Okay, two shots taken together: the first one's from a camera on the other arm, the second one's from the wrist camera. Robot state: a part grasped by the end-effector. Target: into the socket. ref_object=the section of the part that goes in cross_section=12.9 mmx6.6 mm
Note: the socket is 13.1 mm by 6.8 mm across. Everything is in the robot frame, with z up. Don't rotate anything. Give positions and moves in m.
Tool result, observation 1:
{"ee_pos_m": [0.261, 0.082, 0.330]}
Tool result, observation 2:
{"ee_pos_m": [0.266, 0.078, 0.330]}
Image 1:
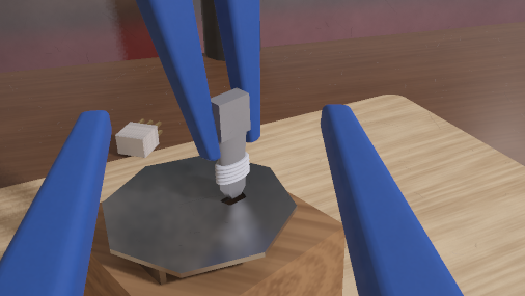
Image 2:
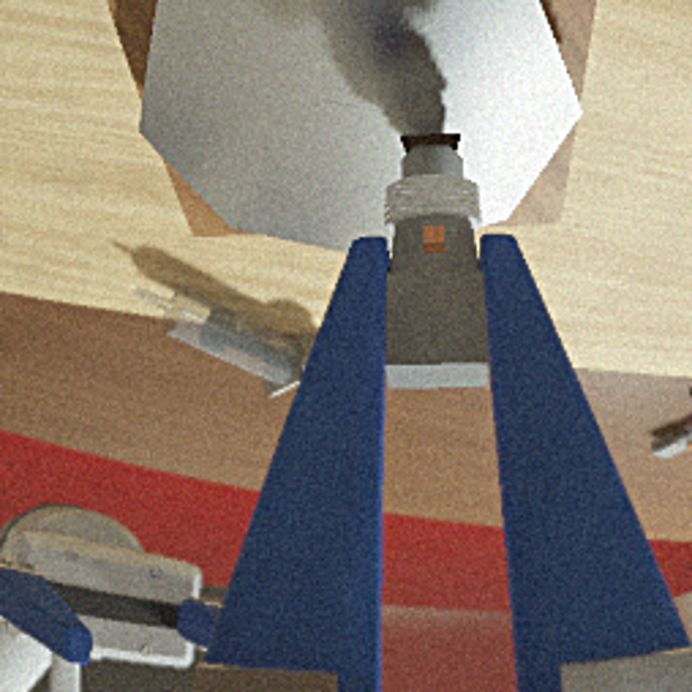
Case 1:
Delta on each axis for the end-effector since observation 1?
[0.005, -0.004, 0.000]
